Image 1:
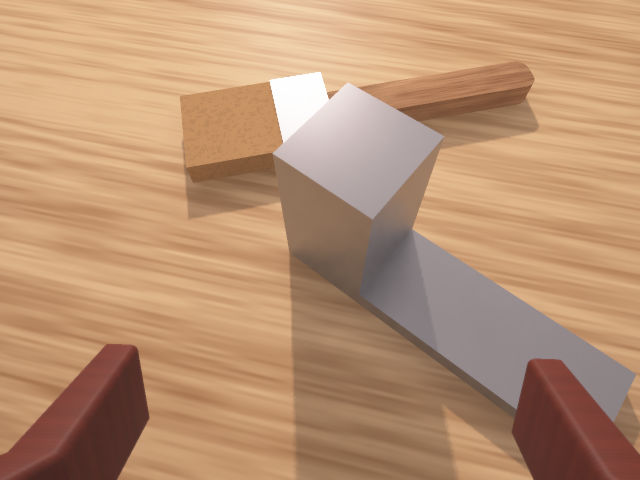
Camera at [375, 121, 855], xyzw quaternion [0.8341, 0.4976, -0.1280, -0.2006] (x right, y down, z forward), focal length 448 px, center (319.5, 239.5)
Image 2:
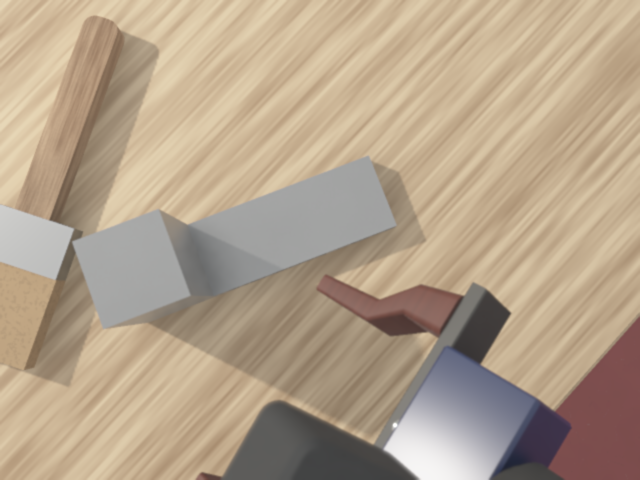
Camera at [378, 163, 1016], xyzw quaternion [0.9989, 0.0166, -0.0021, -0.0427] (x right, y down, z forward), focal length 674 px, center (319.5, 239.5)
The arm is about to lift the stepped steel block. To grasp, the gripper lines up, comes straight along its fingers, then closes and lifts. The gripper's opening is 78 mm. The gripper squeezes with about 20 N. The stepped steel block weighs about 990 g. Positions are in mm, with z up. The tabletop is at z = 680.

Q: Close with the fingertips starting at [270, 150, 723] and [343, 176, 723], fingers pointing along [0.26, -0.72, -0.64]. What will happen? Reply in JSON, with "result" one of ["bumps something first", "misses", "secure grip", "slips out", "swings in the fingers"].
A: {"result": "secure grip"}
